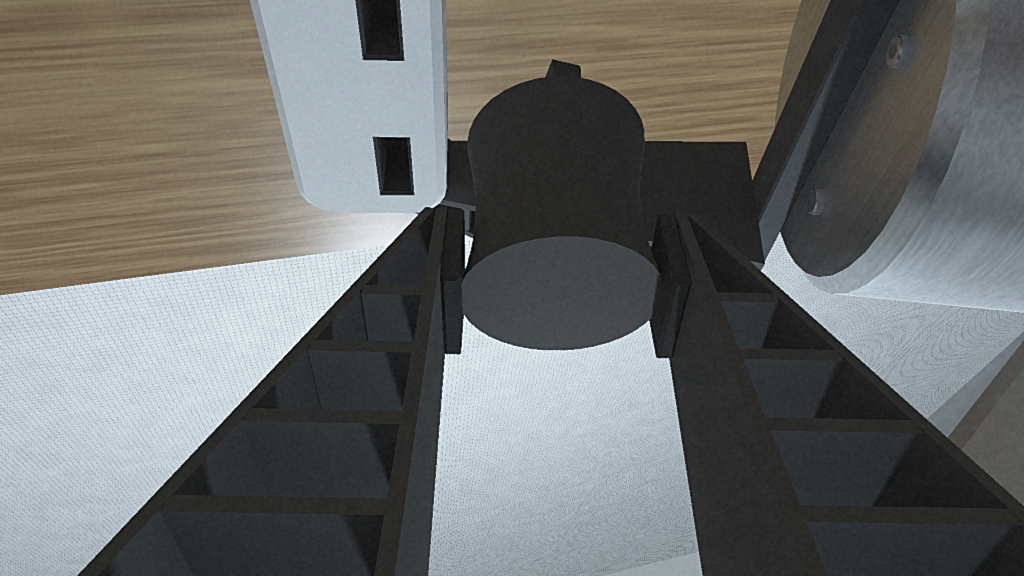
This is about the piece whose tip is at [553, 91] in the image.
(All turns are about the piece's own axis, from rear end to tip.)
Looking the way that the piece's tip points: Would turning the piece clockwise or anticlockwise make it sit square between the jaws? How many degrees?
Anticlockwise, 13.8 degrees

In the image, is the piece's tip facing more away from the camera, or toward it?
Away

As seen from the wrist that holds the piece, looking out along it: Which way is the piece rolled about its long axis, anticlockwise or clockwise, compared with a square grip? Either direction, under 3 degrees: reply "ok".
Clockwise
